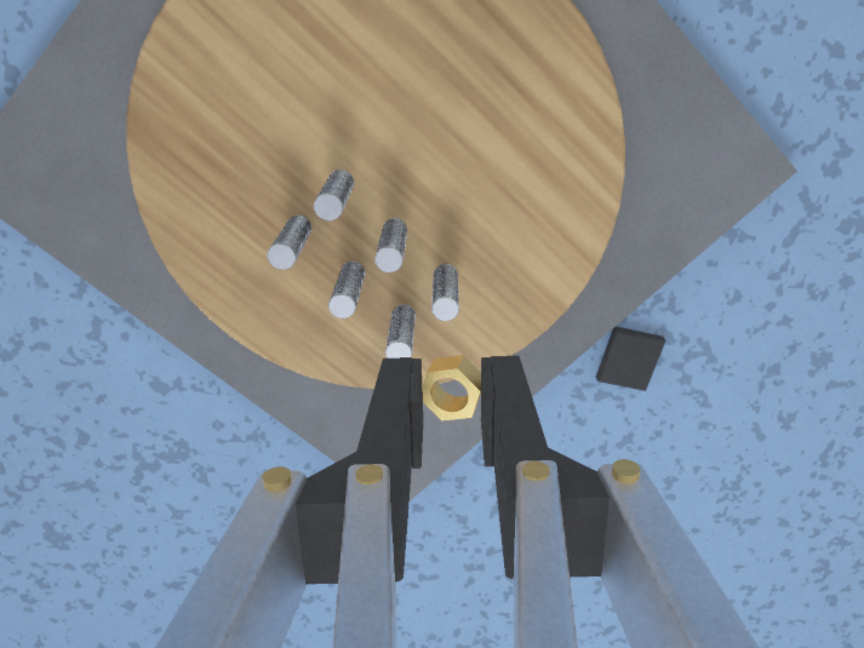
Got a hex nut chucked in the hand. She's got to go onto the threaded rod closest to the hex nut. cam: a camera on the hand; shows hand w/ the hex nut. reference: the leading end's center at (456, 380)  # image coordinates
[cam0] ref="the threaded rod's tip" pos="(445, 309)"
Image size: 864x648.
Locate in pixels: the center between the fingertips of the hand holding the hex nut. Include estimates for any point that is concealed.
(451, 389)
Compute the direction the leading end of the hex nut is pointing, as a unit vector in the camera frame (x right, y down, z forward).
[0.22, -0.39, 0.89]
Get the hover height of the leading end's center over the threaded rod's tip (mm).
40 mm
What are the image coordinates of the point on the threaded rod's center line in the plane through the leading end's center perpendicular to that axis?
(445, 382)
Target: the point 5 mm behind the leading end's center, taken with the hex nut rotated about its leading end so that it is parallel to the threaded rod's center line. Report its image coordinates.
(456, 391)
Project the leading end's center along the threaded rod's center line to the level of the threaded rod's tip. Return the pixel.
(454, 307)
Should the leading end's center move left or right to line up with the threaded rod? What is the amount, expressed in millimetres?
left, 3 mm
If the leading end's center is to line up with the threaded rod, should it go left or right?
left
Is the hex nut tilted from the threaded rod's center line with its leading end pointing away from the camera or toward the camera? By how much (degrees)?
away, 1 degree
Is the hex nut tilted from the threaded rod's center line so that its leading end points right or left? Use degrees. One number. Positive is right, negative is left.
15
